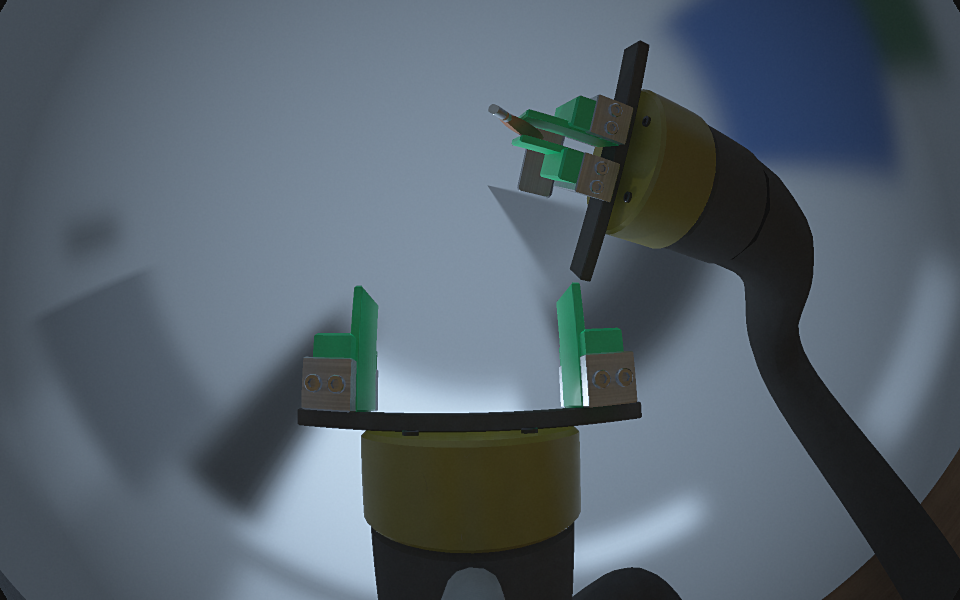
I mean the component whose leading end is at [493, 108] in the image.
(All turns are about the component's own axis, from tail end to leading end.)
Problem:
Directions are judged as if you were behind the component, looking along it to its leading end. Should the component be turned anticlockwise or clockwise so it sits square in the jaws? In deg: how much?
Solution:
clockwise, 16°
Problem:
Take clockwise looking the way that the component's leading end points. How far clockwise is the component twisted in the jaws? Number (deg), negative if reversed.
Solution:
-16
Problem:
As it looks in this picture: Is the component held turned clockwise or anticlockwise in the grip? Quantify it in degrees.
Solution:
clockwise, 16°
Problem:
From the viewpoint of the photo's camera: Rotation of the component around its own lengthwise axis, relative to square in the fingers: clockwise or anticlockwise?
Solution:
clockwise
